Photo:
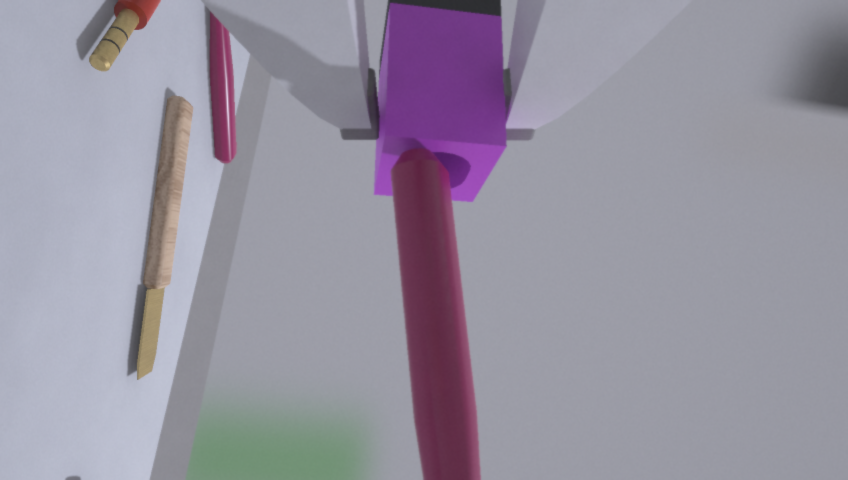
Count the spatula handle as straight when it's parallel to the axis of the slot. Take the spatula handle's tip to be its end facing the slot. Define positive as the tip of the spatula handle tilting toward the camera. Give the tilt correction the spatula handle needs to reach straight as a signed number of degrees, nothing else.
-6
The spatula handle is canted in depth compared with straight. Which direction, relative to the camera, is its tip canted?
Toward the camera
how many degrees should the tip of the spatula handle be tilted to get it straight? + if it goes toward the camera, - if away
-6°
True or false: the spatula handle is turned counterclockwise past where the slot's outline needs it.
True
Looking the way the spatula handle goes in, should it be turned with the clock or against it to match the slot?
With it
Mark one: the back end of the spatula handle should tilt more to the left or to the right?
left
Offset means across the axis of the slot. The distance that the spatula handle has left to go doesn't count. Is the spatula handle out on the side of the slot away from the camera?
No
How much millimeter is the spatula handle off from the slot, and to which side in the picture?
3.8 mm to the left
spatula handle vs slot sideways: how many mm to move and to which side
3.8 mm, right
